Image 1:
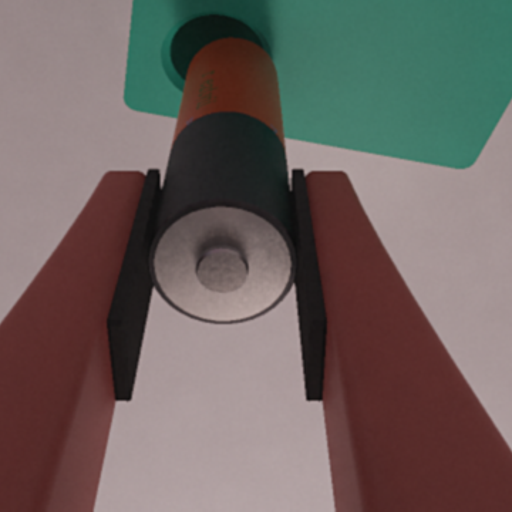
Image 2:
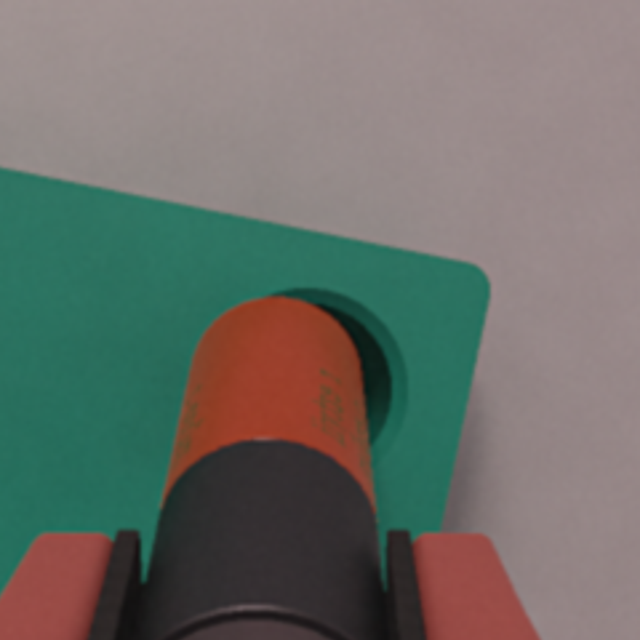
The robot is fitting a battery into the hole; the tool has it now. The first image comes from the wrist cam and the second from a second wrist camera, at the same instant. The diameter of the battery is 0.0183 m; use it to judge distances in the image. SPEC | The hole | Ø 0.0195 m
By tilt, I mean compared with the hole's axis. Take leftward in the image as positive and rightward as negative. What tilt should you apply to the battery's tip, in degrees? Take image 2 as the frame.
2.7°
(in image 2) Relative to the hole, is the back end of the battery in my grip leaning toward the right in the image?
No
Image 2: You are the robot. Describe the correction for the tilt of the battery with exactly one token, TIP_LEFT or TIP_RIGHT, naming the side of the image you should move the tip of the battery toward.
TIP_LEFT
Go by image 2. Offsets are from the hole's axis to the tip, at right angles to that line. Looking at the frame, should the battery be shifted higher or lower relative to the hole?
Lower
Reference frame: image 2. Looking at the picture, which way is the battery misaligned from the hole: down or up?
Up
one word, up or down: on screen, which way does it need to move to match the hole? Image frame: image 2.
down
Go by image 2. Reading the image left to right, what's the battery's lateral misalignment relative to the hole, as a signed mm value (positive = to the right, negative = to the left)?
-3.5 mm
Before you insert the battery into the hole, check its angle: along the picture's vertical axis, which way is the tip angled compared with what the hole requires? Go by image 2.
Up
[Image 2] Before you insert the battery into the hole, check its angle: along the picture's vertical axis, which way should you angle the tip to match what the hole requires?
Down
